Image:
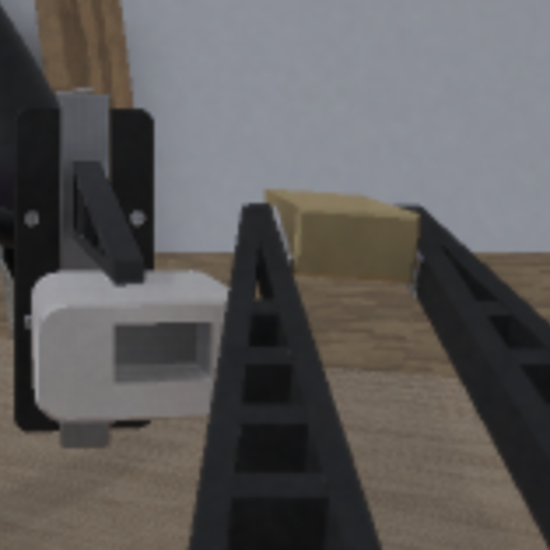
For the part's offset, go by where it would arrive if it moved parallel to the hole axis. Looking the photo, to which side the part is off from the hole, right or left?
Right

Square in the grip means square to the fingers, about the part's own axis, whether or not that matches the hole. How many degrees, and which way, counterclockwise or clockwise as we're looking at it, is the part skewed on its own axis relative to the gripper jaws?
4 degrees clockwise

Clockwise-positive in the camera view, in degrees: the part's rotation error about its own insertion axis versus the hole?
4°

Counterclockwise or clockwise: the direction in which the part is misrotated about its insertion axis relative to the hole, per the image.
clockwise

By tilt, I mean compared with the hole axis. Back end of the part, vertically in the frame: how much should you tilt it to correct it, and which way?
3°, up

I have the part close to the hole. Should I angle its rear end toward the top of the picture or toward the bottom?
Top

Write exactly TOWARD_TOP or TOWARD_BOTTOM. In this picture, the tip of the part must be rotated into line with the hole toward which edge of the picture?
TOWARD_BOTTOM

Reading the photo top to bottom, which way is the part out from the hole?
Toward the top

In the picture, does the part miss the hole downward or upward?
It misses upward in the picture.

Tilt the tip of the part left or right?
Left

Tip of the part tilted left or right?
Right
